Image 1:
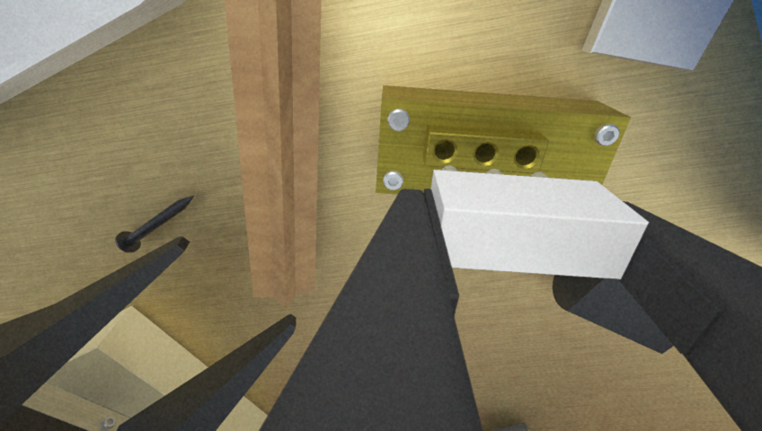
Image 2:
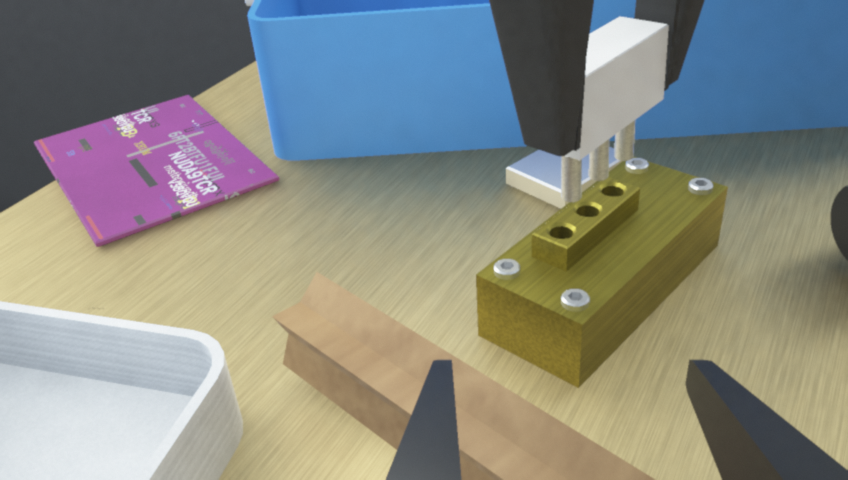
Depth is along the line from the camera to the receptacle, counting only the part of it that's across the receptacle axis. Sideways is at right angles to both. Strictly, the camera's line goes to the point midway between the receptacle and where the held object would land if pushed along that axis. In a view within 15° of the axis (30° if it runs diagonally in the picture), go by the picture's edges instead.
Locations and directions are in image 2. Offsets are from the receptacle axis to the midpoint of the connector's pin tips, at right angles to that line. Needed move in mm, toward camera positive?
-1.1 mm
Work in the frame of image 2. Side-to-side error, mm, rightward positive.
2.1 mm
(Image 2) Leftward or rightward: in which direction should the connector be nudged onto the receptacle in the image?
Leftward
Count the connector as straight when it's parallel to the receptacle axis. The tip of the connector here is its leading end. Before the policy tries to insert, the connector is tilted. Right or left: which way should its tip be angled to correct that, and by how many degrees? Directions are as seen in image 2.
Left, 2 degrees
